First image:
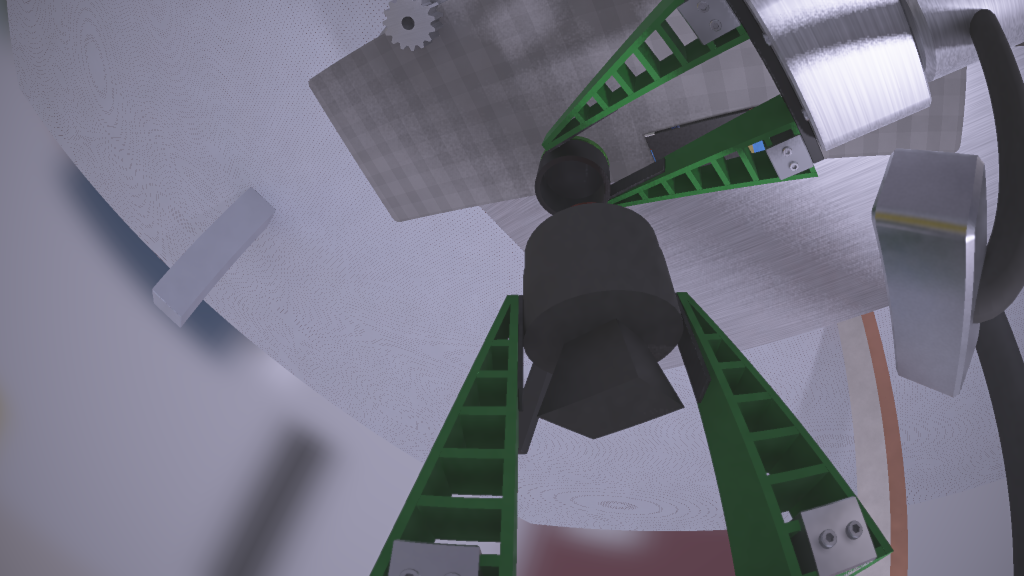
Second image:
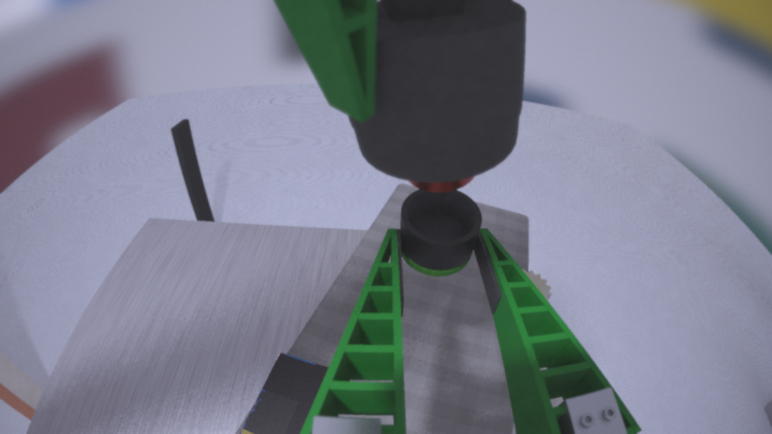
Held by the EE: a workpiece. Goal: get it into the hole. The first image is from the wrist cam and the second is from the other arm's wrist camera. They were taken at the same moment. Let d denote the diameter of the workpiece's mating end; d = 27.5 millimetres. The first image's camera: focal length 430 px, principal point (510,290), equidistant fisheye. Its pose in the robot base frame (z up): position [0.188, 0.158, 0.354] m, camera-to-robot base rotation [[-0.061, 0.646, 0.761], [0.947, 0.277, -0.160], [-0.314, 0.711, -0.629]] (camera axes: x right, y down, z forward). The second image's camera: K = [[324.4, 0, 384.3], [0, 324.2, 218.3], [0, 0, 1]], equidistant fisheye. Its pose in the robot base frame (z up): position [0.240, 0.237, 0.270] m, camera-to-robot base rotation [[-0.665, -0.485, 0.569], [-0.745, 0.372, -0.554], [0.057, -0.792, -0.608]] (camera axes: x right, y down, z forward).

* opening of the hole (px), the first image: (572,189)
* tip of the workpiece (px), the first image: (587,227)
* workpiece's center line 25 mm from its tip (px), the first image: (594,272)
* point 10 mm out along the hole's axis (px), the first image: (571,201)
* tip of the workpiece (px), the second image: (440,166)
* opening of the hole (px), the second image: (441,213)
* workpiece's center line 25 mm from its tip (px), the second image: (434,105)
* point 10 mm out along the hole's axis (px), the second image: (444,196)
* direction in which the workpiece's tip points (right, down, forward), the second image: [0.18, 0.65, 0.74]
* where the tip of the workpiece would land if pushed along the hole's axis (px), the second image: (432,223)
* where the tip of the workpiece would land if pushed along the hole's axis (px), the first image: (588,190)

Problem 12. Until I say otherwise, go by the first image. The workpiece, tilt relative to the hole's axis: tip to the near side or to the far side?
near side

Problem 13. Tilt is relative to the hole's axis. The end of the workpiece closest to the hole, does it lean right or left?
It leans left.
